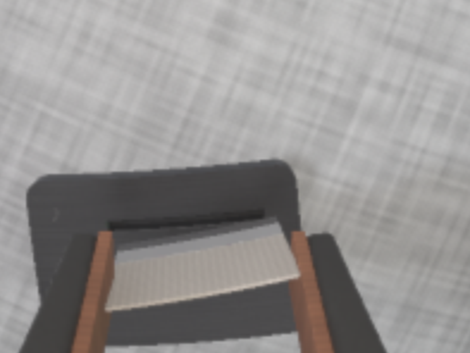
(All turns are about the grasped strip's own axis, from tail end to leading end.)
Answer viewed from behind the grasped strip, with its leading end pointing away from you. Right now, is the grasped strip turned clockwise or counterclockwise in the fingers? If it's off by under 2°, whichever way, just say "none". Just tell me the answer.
Counterclockwise

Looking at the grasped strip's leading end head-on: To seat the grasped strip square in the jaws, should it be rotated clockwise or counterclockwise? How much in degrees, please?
Counterclockwise, 11°

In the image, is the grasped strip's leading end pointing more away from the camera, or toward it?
Away

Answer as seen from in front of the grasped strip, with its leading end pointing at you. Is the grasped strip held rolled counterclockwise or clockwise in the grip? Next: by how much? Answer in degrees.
Clockwise, 11°

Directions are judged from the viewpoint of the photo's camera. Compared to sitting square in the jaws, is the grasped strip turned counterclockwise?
Yes
